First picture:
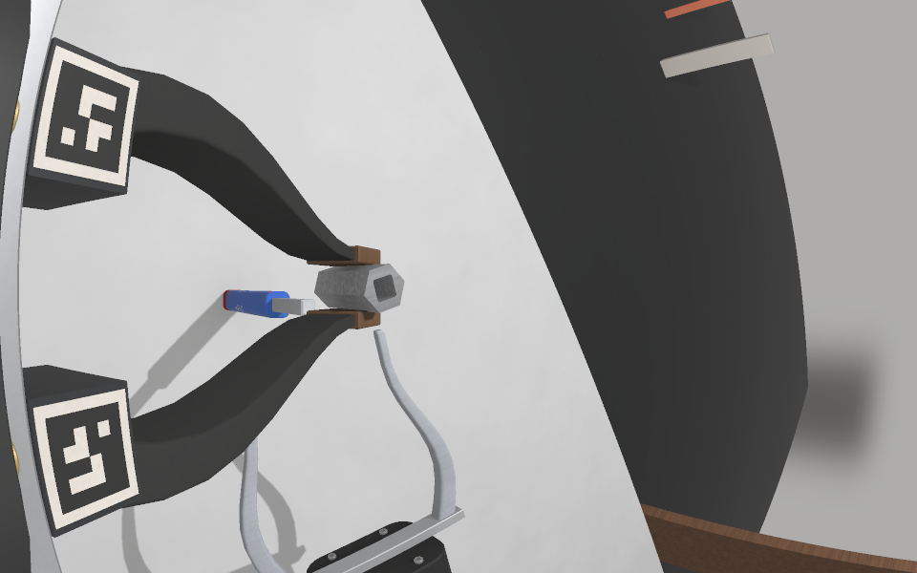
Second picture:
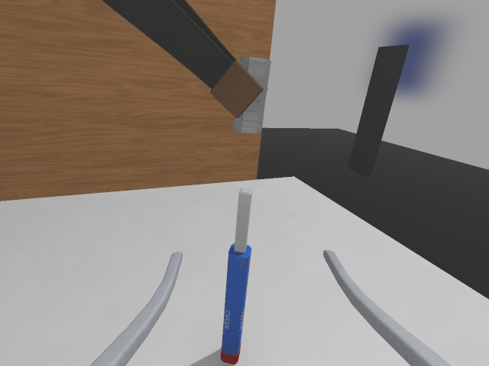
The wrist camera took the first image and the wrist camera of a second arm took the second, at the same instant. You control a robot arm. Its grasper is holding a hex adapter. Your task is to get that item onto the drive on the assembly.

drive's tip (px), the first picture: (308, 307)
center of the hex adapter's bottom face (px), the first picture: (331, 286)
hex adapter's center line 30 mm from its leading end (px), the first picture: (378, 288)
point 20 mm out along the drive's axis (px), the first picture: (329, 309)
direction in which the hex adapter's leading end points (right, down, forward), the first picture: [-0.67, -0.02, 0.74]
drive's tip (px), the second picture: (245, 190)
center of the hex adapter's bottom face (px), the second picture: (247, 130)
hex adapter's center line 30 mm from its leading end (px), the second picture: (254, 67)
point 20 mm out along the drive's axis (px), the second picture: (249, 153)
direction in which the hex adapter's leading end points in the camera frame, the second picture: [-0.12, 0.91, 0.40]
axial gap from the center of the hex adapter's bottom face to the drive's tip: 29.9 mm
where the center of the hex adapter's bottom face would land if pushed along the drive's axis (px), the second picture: (242, 183)
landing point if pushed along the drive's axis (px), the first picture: (300, 286)

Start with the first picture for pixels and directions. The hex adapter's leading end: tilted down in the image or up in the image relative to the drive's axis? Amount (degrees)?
up, 1 degree

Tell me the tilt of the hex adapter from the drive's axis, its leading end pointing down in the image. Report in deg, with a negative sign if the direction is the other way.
-1

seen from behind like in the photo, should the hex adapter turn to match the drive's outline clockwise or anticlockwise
clockwise

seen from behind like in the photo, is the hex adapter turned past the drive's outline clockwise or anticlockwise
anticlockwise

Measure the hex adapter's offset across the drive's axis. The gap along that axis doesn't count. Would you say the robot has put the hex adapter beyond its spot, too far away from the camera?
No

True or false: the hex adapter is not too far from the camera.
True

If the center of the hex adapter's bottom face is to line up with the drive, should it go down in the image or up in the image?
down

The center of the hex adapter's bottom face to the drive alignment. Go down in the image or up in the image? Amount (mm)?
down, 8.3 mm

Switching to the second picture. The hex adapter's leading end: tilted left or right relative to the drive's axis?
left

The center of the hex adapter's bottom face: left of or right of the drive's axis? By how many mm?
left, 2.2 mm
